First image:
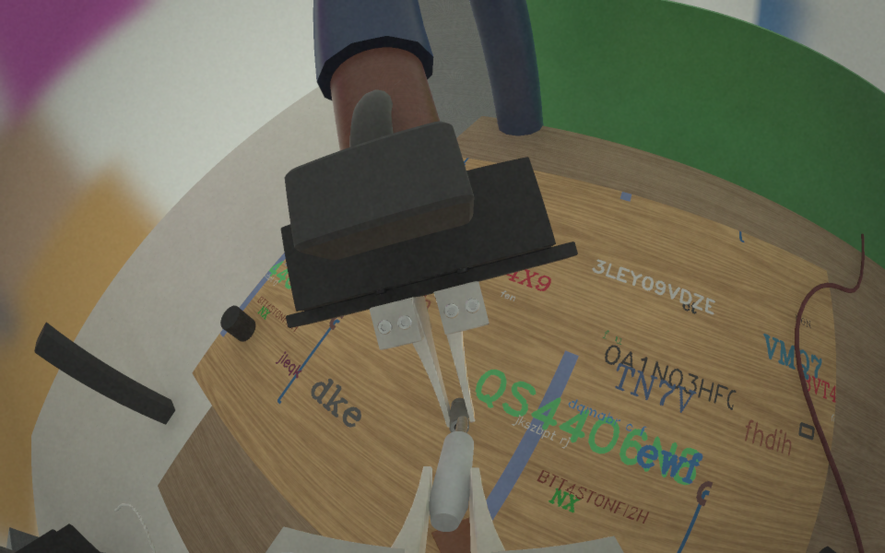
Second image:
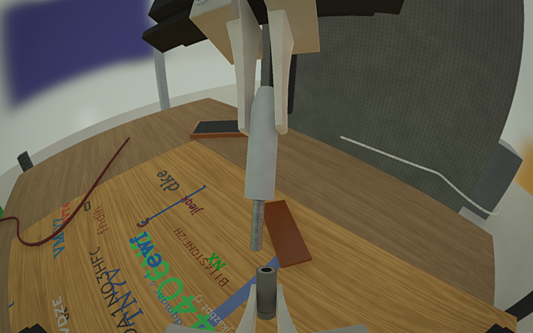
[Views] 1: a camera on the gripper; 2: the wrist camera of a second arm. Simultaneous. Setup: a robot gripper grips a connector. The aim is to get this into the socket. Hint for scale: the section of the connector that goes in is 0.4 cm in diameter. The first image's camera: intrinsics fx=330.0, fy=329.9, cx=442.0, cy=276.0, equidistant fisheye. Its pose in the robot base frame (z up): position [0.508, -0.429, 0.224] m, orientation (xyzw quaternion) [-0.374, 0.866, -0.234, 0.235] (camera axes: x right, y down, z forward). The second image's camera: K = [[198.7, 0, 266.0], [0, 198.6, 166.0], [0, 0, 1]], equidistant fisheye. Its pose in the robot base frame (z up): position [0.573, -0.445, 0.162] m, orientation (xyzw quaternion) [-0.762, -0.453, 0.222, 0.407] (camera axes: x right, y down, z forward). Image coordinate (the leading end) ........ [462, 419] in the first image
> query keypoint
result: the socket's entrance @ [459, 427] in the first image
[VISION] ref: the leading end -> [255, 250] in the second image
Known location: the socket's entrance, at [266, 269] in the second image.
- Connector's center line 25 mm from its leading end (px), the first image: [457, 455]
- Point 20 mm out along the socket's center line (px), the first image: [458, 451]
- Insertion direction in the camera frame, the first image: [0.06, -0.02, 1.00]
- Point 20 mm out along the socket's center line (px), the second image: [266, 222]
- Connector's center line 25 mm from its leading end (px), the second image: [260, 176]
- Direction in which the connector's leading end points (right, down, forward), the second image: [-0.07, 1.00, -0.06]
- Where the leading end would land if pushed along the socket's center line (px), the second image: [256, 280]
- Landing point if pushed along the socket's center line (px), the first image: [462, 407]
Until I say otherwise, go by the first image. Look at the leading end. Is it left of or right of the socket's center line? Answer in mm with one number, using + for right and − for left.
1.4
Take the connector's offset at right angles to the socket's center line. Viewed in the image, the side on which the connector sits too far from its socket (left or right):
Right
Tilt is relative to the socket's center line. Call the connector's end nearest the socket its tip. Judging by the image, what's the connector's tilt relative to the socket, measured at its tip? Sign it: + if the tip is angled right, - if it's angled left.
4°
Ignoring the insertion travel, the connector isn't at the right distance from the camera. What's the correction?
Move it farther from the camera.
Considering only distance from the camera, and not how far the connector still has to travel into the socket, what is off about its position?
It is too close to the camera
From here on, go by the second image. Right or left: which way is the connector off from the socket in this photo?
It's off to the left.
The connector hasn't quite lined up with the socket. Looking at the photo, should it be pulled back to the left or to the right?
It should be pulled back to the right.
